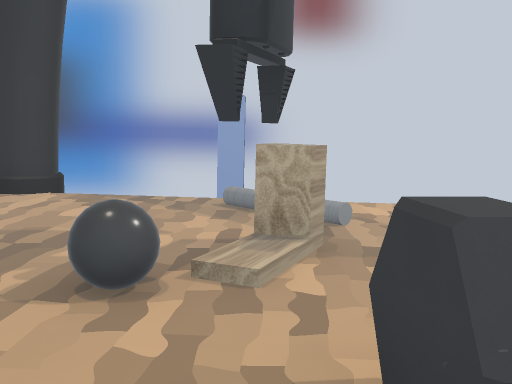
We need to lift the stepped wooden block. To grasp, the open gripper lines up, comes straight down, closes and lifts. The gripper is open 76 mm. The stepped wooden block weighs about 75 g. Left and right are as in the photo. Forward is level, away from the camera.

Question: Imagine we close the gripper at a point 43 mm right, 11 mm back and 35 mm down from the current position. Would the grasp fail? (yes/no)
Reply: no
